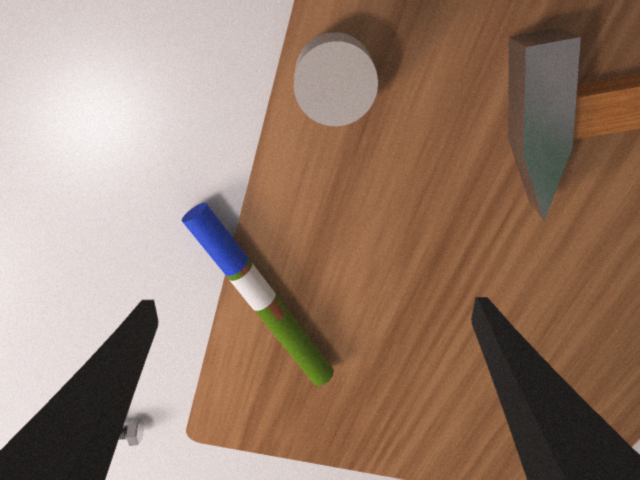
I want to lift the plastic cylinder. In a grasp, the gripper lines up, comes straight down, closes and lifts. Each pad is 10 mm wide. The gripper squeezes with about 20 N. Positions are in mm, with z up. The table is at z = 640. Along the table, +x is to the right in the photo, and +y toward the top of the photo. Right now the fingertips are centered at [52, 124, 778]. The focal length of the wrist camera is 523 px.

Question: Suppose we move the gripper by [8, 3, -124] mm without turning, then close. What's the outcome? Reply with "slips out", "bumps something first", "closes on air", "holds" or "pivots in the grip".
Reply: closes on air

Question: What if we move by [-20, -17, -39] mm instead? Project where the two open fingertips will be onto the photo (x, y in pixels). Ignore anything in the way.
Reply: [136, 278] and [383, 276]

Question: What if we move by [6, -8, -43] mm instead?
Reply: [207, 251] and [456, 250]
